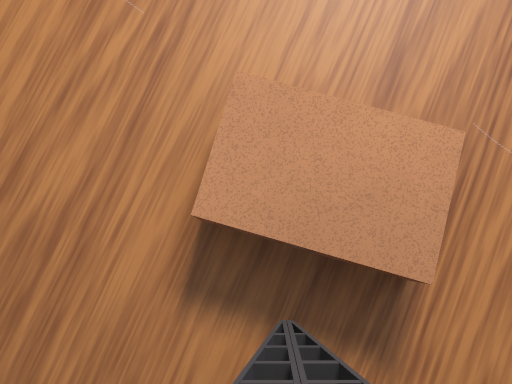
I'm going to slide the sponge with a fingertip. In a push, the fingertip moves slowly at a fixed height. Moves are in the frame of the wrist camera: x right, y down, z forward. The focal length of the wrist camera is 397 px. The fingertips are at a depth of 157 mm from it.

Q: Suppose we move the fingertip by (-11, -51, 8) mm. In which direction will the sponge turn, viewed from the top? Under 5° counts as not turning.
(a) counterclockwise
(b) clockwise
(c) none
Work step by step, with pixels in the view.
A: The push goes from (286, 335) to (258, 205).
In the view, it goes mostly up.
The center of mass is at (324, 179).
The push's line passes left of the center of mass.
Pushing up, left of the center of mass, turns it clockwise.
Answer: b

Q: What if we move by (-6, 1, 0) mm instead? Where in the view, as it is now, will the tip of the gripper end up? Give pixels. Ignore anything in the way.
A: (271, 337)

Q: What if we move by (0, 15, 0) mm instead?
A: (286, 374)
